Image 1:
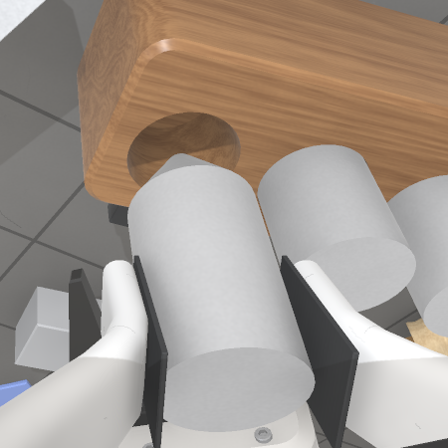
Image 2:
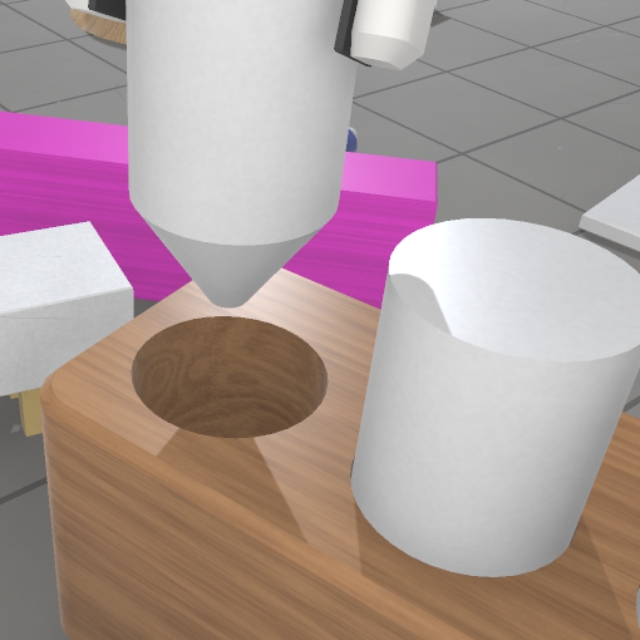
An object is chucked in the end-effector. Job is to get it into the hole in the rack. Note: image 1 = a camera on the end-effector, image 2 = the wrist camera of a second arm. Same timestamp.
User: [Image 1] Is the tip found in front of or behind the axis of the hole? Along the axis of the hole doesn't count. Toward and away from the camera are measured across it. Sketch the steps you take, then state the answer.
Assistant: Image 1: tip at (179, 162), hole at (183, 157)
Image 2: tip at (227, 297), hole at (229, 372)
Let g be the gap along the axis, d the offset away from image 1's camera, and s the offset to the right in image 1
s ≈ -1.0 mm
In image 1 it looks 0.9 mm out along the axis: 0.67 g + 0.74 d = 0.9
In image 2 it looks 9.7 mm out along the axis: 0.79 g - 0.62 d - 0.01 s = 9.7
Solving: g = 7.7 mm, d = -5.8 mm
=> In front
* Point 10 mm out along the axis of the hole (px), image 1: (190, 187)
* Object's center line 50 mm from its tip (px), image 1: (225, 368)
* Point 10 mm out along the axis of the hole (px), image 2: (233, 308)
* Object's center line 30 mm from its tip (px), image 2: (241, 69)
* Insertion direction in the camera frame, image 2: [-0.04, 0.79, 0.61]
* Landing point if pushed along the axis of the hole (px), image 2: (225, 345)
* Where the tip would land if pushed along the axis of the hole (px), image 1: (174, 139)
